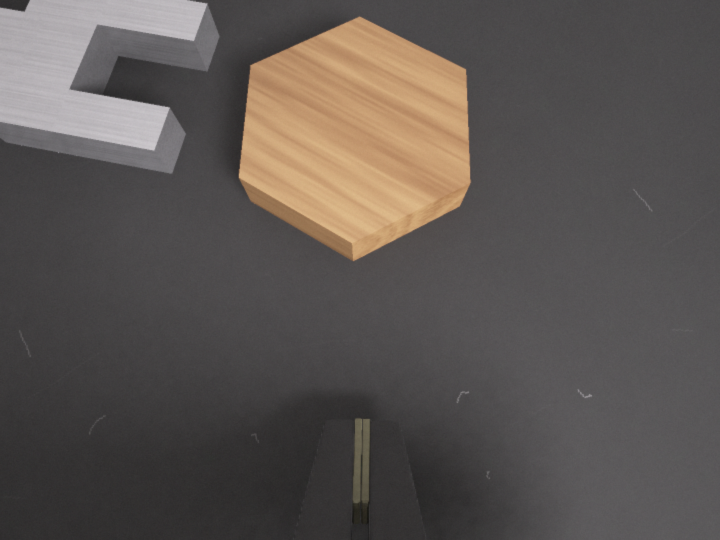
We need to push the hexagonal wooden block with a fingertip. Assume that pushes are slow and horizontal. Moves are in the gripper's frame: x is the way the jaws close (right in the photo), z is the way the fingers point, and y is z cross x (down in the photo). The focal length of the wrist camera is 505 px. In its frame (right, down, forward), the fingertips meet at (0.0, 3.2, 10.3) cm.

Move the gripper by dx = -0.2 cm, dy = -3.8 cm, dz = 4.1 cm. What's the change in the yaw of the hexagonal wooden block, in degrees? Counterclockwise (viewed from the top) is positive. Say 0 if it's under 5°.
0

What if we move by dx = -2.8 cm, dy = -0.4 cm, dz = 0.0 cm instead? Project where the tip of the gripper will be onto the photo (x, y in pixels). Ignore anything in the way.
(224, 410)

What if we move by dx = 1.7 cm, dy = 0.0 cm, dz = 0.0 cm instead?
(447, 431)
